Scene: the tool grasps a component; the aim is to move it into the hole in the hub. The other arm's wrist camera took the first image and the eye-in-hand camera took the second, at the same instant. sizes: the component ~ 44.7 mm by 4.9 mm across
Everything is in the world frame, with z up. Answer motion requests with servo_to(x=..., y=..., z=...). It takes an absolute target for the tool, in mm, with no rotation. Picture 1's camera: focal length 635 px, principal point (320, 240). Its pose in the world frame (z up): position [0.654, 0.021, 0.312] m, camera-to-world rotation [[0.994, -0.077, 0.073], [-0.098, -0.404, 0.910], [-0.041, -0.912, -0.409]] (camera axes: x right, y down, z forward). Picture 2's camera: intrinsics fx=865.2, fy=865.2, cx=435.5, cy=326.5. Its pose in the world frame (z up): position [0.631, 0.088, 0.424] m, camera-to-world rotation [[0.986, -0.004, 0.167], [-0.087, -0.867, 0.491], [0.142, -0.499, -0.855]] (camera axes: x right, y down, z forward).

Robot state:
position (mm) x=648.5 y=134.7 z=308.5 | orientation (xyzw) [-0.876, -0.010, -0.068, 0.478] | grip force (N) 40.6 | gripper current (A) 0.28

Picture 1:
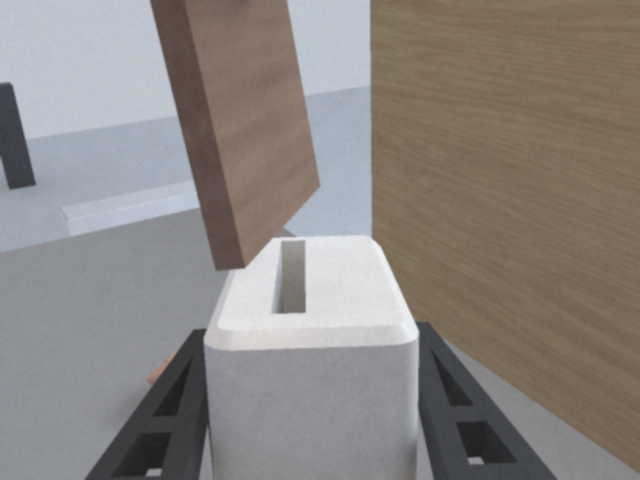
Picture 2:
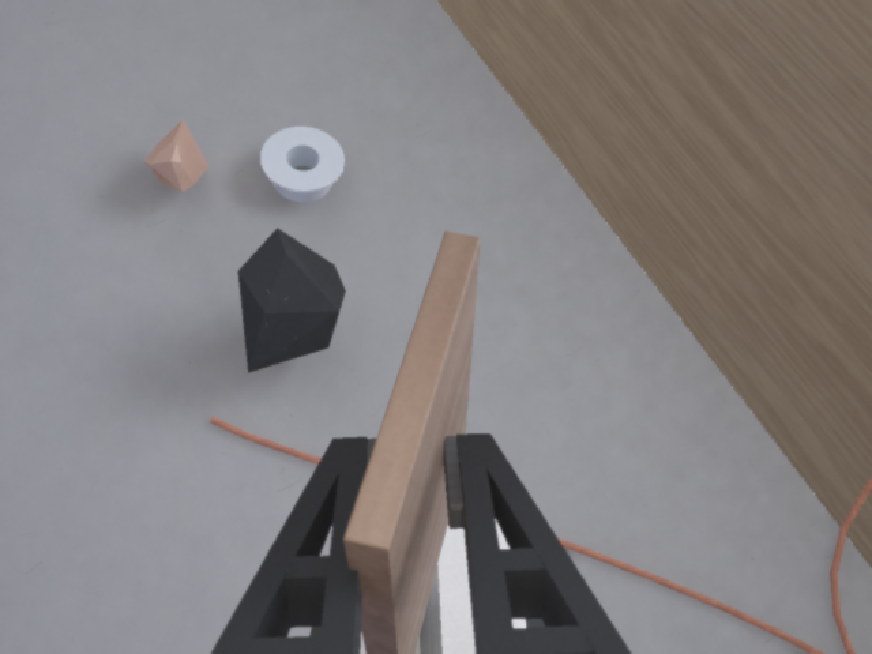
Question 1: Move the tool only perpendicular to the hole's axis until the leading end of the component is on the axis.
servo_to(x=650.8, y=137.0, z=308.0)
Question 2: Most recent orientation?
[-0.876, -0.010, -0.068, 0.478]
